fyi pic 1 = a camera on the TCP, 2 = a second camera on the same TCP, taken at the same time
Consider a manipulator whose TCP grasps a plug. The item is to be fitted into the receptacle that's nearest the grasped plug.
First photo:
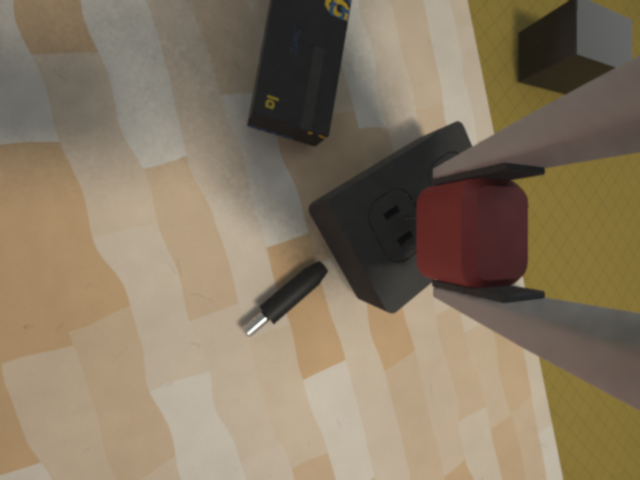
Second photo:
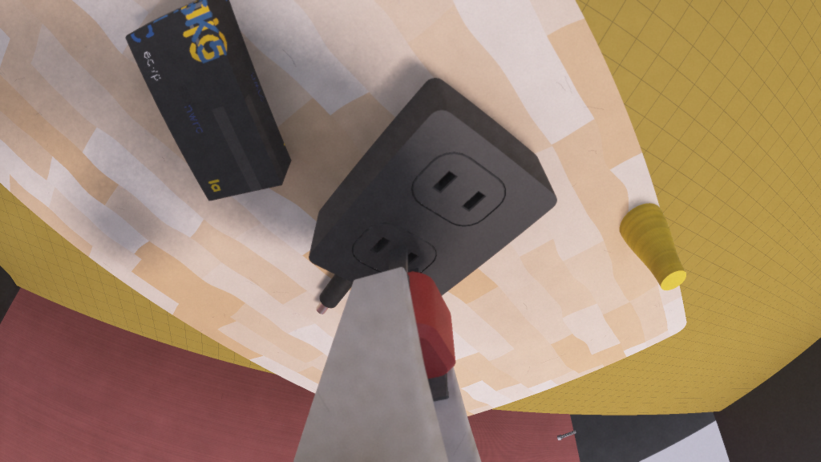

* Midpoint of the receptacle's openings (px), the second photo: [394, 253]
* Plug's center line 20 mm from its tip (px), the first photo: [443, 232]
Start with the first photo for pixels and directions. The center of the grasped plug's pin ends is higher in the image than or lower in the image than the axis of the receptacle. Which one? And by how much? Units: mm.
2.9 mm lower
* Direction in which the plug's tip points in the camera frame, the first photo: [-0.35, -0.01, 0.94]
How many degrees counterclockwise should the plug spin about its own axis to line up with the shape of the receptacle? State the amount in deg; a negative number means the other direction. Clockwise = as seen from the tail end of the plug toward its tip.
31
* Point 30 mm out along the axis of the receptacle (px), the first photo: [455, 223]
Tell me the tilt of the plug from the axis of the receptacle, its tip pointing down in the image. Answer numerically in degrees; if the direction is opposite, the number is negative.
0
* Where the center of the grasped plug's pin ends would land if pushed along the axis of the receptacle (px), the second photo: [404, 256]
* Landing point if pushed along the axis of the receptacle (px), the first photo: [404, 232]
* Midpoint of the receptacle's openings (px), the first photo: [398, 225]
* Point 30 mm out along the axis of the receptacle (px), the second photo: [393, 321]
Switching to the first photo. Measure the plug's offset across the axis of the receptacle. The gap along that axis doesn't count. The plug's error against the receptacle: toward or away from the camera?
Away
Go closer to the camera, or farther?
Closer.
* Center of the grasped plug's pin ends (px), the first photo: [407, 232]
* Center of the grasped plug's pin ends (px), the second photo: [404, 259]
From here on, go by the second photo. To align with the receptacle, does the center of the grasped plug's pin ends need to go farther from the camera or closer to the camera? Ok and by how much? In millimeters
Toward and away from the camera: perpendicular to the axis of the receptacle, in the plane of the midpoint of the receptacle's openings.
1.6 mm closer
